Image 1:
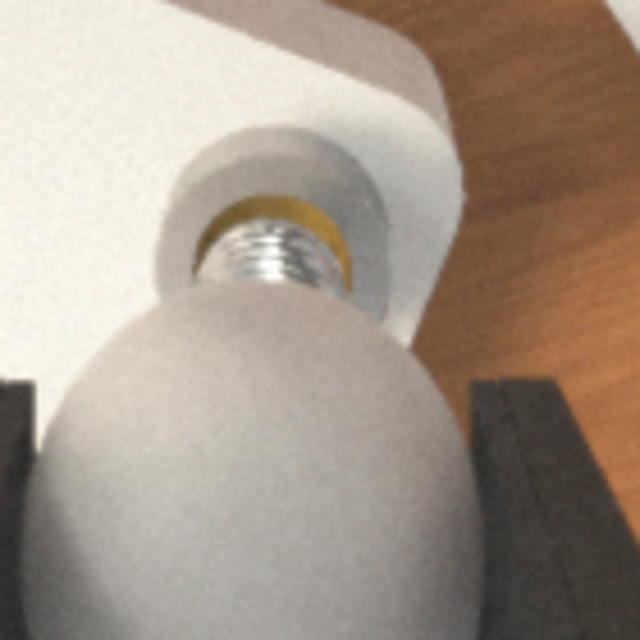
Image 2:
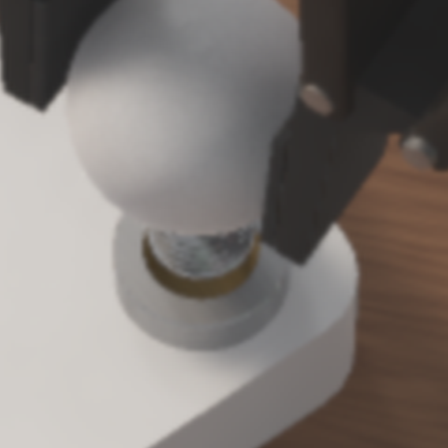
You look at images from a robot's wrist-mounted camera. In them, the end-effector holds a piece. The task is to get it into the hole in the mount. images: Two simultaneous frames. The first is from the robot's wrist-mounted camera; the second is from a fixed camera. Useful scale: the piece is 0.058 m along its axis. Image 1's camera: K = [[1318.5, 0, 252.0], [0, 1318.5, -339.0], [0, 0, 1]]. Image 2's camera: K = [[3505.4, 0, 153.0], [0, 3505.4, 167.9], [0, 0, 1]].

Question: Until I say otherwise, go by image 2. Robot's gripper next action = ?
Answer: It's lined up and straight, so push it straight in.
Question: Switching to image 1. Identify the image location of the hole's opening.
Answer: (272, 272)
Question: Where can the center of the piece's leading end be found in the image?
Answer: (271, 288)
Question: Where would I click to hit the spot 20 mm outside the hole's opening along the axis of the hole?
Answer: (264, 373)
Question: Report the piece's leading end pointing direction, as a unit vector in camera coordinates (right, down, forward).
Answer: [0.05, -0.04, 1.00]
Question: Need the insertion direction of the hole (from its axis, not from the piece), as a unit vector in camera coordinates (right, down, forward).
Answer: [0.05, -0.04, 1.00]
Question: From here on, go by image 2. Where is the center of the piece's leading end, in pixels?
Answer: (201, 232)
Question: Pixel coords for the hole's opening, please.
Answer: (201, 246)
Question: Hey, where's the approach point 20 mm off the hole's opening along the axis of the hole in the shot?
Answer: (198, 184)
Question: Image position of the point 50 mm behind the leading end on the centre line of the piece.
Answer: (194, 65)
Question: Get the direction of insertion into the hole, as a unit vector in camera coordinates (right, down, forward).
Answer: [0.03, 0.49, 0.87]
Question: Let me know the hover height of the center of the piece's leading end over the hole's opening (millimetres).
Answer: 4.1 mm
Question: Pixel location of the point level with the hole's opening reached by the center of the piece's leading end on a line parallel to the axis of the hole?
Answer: (202, 245)
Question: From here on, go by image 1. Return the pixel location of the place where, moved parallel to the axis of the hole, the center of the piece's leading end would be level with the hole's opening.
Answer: (272, 269)
